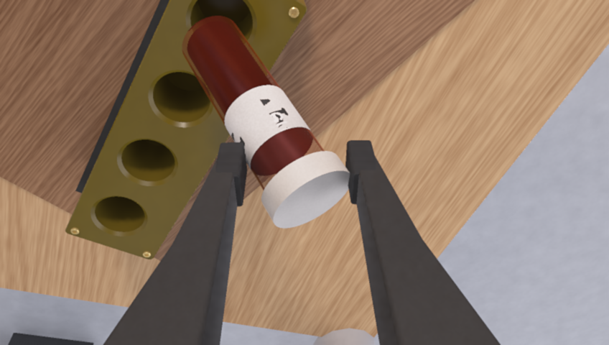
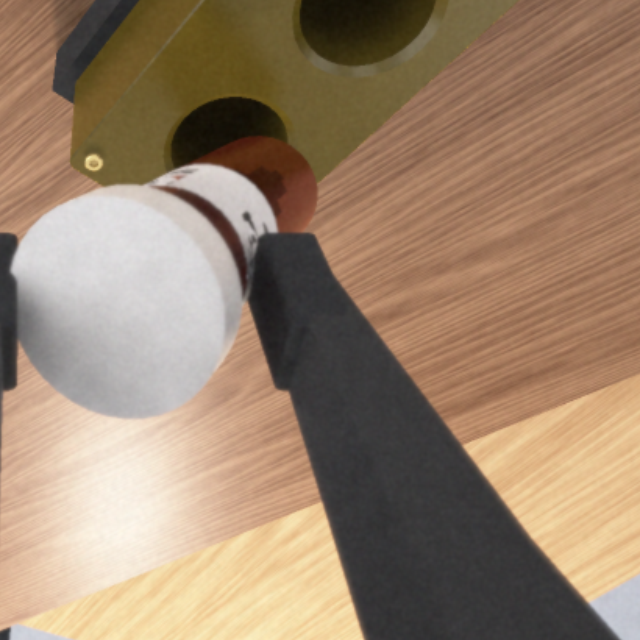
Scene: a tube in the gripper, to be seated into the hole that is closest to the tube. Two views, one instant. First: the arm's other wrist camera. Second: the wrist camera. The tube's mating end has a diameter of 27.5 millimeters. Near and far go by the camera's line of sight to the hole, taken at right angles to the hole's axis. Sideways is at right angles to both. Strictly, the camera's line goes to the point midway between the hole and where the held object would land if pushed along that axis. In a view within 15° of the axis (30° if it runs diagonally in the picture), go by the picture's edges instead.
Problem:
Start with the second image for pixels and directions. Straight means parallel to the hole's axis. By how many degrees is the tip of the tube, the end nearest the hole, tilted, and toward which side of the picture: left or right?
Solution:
15° to the right
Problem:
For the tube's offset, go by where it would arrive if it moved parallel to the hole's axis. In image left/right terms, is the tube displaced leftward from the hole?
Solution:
No
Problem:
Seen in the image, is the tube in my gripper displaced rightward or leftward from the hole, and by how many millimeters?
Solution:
Rightward, 4.5 mm
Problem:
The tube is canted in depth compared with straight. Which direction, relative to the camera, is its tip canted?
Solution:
Away from the camera
